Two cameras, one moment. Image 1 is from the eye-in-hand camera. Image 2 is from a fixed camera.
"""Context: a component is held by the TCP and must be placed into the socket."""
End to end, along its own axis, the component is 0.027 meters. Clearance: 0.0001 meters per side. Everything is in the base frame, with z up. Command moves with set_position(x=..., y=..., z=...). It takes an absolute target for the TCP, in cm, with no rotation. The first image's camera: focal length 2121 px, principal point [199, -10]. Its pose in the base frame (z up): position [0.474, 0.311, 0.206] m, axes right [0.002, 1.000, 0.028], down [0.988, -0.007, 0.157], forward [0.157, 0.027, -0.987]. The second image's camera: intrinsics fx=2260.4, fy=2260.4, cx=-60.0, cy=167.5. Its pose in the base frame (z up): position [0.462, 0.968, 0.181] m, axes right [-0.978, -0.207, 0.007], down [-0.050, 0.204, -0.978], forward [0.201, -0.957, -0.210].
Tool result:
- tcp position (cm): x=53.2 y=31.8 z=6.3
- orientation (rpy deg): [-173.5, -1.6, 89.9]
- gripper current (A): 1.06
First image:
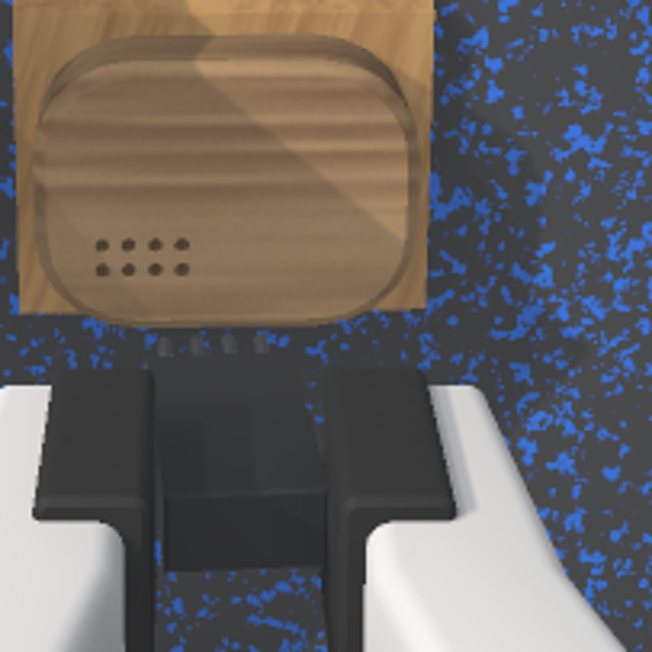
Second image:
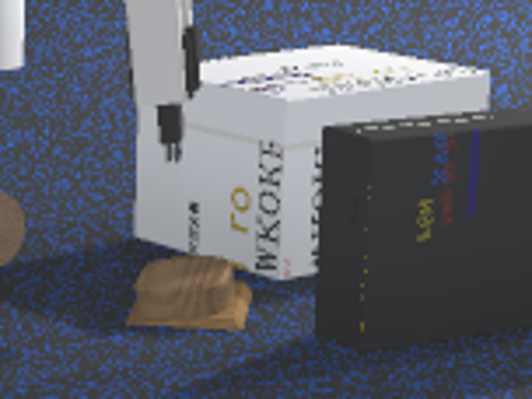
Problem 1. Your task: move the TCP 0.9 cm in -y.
set_position(x=53.2, y=30.9, z=6.3)
